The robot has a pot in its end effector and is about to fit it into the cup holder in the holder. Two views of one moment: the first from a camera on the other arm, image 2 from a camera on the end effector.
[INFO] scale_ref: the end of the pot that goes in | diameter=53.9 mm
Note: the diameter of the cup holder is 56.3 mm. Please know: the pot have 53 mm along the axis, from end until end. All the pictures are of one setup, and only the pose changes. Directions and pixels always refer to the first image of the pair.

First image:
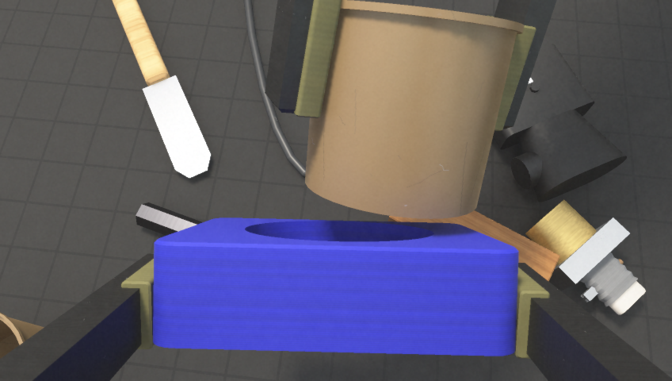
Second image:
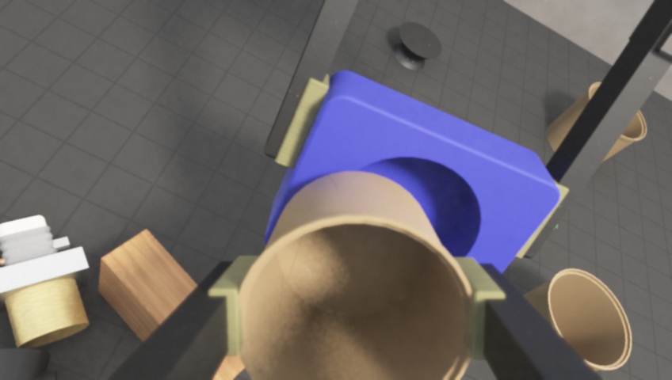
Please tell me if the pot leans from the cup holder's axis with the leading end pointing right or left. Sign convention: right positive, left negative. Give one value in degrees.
-6
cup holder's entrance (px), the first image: (339, 229)

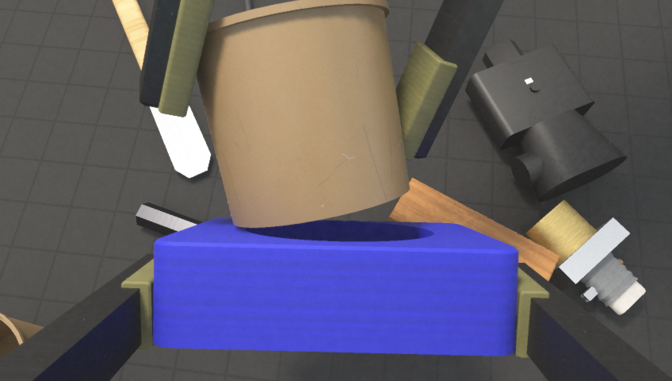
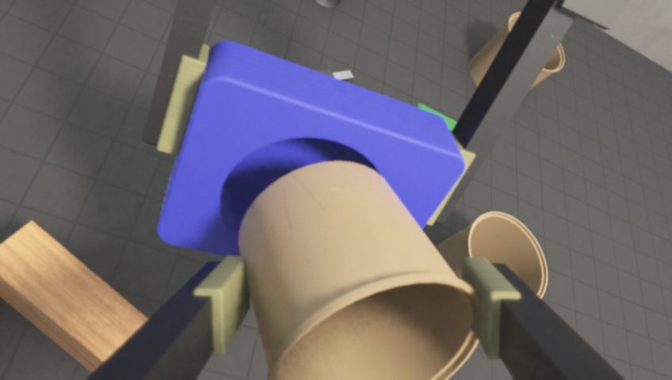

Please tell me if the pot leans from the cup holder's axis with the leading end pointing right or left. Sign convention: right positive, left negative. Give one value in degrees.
12
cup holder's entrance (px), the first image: (339, 229)

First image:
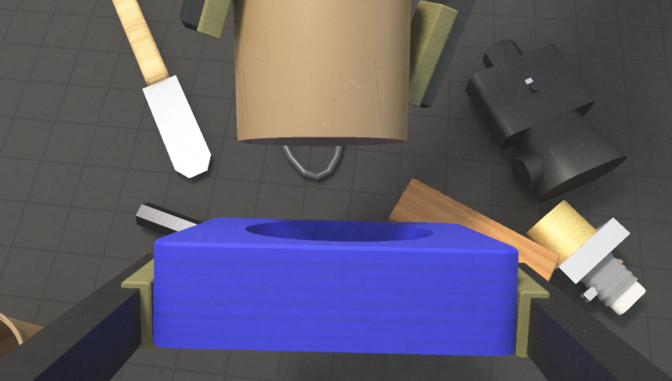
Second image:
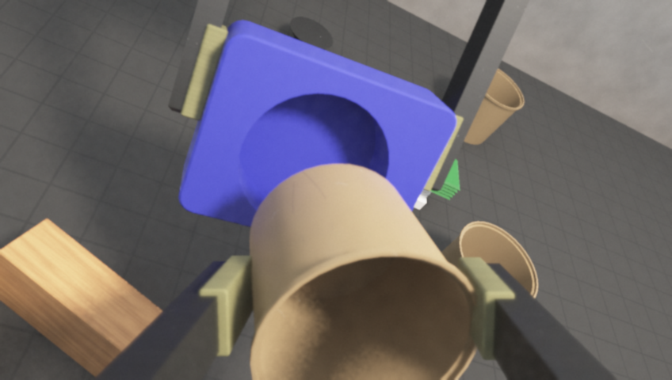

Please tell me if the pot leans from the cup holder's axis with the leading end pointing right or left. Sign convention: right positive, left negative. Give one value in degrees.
1
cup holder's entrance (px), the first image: (339, 229)
